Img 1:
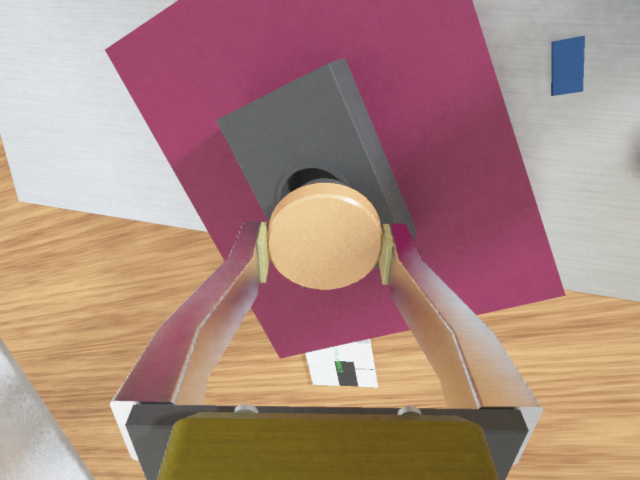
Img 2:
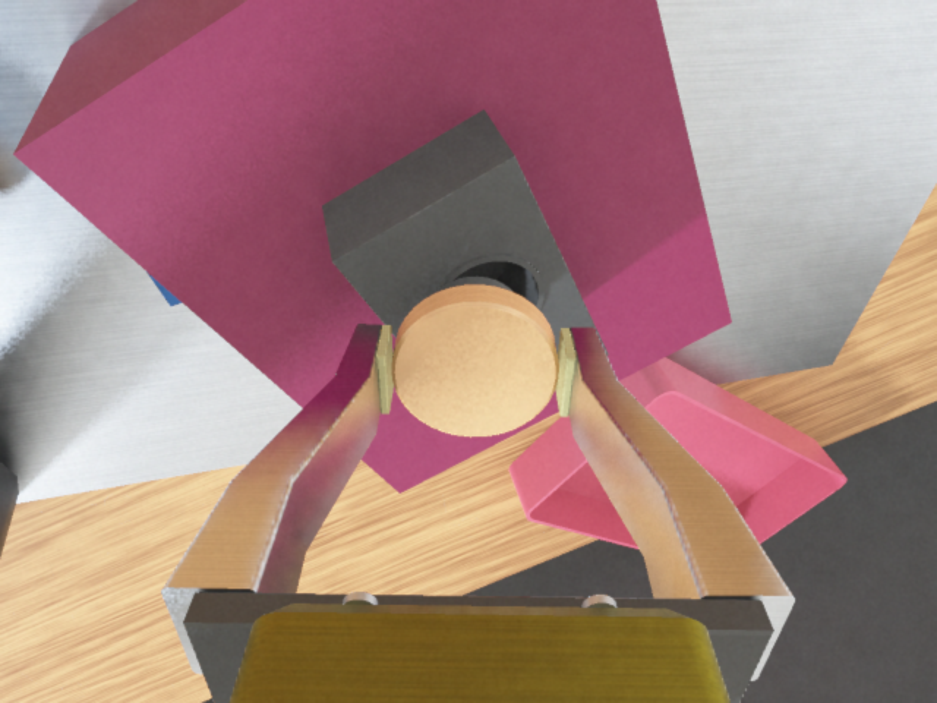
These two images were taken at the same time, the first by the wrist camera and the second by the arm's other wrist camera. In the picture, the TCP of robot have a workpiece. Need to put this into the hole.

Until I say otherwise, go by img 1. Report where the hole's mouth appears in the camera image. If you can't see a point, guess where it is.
(314, 202)

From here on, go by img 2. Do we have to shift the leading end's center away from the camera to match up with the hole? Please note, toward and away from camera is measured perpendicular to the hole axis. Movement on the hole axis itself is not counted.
yes

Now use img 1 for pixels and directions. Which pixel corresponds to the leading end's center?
(324, 208)

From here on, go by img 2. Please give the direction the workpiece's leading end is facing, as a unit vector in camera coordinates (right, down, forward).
[0.00, -0.57, 0.82]

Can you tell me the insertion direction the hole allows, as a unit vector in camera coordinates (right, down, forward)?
[-0.25, -0.66, 0.71]

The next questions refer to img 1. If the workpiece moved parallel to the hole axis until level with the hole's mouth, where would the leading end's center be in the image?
(327, 204)

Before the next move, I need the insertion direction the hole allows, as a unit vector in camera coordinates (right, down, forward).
[0.26, -0.42, 0.87]

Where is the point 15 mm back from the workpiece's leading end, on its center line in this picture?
(324, 228)

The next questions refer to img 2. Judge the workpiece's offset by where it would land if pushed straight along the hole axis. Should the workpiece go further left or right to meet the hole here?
right

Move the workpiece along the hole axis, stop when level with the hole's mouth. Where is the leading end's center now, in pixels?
(469, 307)

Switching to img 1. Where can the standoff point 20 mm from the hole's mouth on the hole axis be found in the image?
(300, 220)

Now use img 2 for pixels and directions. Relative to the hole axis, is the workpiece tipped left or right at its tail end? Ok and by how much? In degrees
11° left

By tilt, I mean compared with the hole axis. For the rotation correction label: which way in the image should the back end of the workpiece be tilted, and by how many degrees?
Right, 11°

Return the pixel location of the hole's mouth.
(489, 304)

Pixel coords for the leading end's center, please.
(474, 319)

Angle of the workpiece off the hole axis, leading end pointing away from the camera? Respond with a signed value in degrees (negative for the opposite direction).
+13

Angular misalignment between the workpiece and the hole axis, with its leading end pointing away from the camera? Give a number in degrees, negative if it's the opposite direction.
+13

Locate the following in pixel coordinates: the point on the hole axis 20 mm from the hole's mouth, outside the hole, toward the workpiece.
(508, 348)

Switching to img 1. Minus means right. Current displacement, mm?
-6.0 mm

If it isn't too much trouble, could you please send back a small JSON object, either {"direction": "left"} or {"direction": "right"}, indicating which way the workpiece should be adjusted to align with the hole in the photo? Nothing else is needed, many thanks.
{"direction": "left"}

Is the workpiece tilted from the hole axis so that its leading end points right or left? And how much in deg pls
15° left

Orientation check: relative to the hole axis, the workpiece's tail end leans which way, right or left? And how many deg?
15° right
